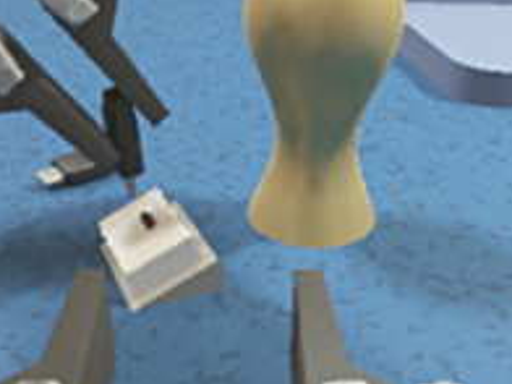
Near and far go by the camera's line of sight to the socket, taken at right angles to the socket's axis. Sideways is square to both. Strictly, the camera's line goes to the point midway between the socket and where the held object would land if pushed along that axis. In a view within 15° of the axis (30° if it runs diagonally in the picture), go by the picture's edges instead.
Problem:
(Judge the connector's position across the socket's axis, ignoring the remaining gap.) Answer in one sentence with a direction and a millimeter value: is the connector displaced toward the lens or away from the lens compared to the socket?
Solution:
It is displaced 4.3 mm away from the lens.
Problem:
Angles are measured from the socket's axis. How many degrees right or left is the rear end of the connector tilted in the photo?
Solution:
18° right.
